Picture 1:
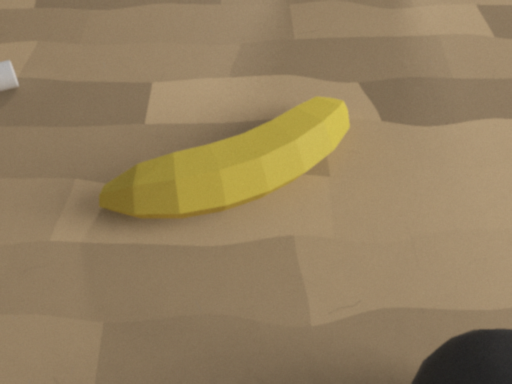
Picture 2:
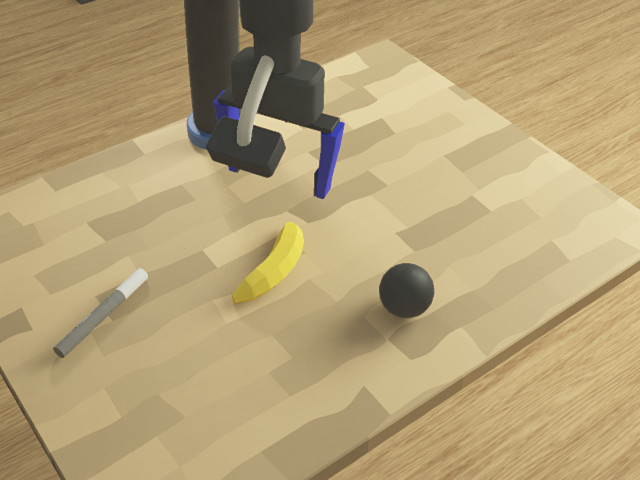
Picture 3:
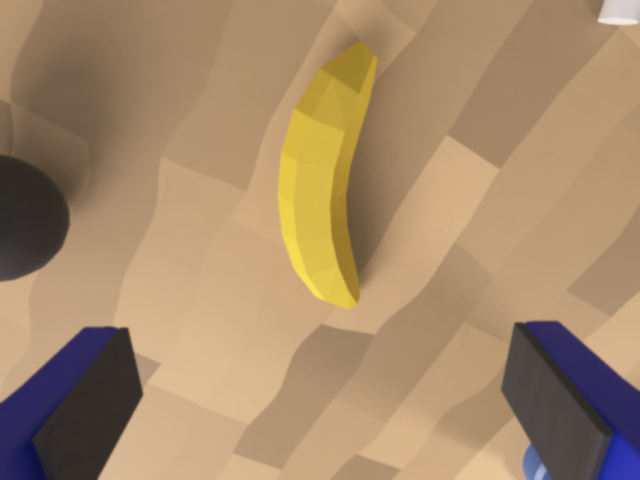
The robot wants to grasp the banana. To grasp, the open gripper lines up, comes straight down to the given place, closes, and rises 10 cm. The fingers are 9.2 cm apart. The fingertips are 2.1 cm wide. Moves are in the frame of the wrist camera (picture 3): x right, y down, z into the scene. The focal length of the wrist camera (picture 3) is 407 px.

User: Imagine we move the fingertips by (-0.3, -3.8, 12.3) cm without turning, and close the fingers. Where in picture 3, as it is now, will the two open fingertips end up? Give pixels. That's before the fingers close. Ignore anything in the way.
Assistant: (231, 226) and (398, 224)

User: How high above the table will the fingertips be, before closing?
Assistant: 1.1 cm

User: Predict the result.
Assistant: It's held firmly, and lifts cleanly.

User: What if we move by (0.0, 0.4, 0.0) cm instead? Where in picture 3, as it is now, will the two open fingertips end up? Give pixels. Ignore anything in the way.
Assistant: (137, 375) and (506, 370)

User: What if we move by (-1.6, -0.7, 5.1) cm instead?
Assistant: (157, 301) and (401, 298)
